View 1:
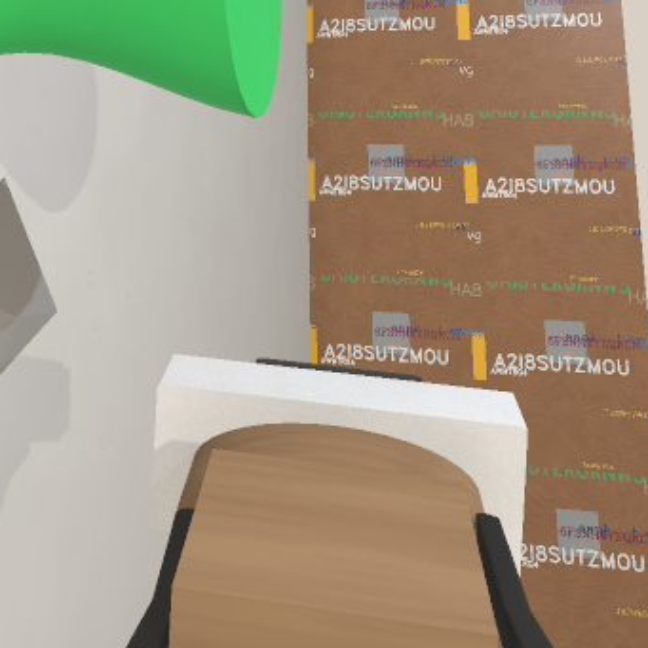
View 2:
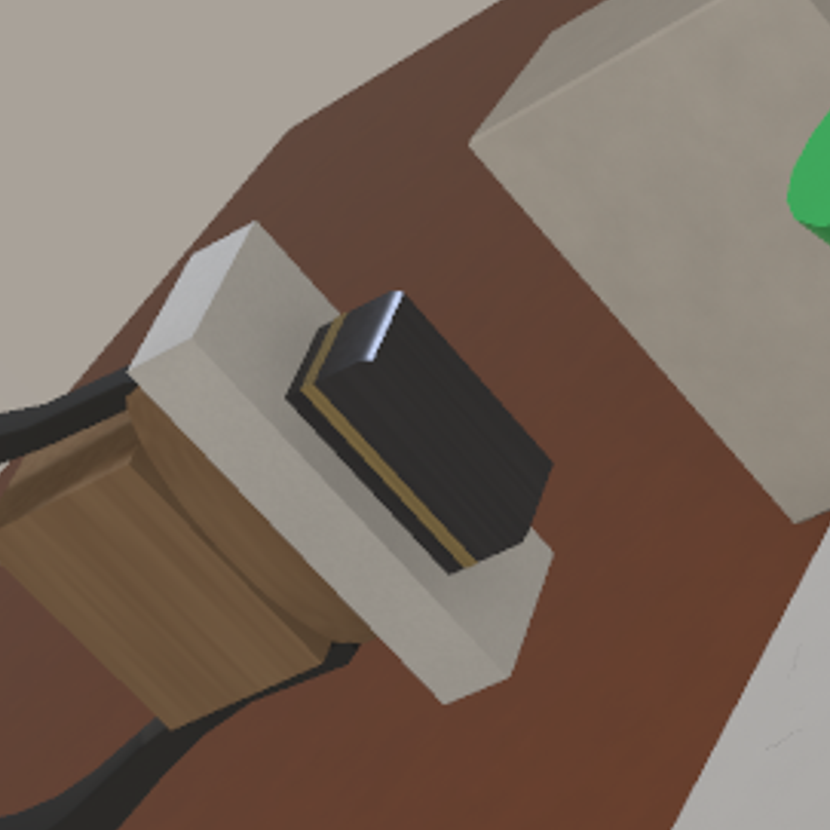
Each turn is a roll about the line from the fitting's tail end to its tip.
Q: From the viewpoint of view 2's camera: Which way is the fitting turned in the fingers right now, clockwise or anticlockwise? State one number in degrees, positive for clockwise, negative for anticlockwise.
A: -5.0
